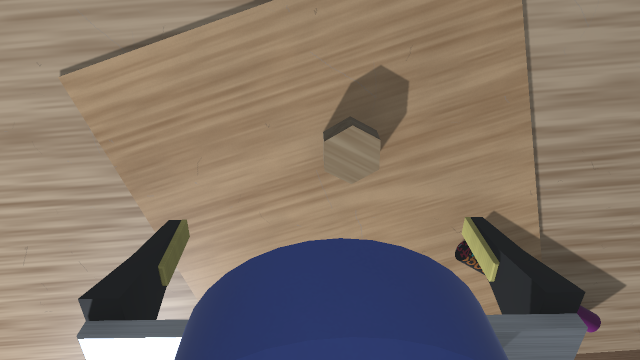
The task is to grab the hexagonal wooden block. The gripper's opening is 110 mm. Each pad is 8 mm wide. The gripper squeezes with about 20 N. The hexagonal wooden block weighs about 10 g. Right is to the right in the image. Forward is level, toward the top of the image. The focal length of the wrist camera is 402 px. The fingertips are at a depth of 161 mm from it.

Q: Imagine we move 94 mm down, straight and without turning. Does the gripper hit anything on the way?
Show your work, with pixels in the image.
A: Path of the gripper's tip: (326, 226) to (320, 138)
Height above the table: 106 mm to 12 mm
Nothing is in the way.
Answer: No
